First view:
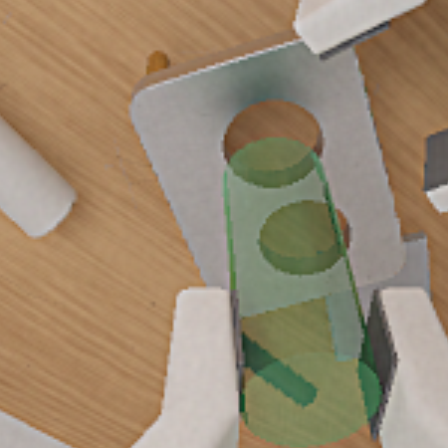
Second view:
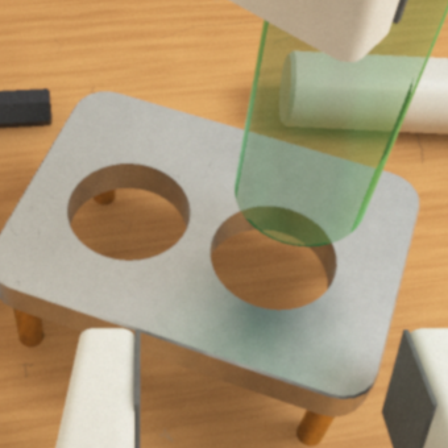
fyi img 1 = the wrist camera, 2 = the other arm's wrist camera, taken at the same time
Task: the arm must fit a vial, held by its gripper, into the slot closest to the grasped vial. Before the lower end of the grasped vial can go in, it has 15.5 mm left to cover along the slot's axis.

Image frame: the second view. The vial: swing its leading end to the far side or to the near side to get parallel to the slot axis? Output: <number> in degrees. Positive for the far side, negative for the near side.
-1

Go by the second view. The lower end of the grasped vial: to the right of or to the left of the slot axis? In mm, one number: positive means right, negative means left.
1

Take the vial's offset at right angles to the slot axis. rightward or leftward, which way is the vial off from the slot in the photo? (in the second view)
rightward

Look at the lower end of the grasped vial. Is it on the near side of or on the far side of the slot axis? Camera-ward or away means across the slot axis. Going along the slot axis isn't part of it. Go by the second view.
far side

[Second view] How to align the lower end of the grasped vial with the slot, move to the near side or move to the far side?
near side

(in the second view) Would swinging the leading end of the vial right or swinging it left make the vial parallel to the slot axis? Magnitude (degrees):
1 degree left

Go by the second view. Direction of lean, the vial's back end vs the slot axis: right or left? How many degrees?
1 degree left
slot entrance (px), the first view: (273, 145)
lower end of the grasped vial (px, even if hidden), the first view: (273, 179)
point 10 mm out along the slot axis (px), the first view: (277, 169)
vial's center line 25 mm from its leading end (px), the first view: (287, 256)
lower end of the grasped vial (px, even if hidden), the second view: (299, 196)
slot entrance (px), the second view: (273, 255)
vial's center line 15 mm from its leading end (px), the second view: (318, 129)
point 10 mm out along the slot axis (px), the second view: (283, 220)
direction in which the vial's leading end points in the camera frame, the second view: [-0.02, 0.52, 0.86]
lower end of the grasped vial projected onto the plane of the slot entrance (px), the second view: (282, 253)
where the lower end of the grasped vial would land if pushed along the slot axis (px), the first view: (267, 141)

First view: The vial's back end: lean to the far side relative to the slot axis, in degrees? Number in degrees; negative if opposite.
1
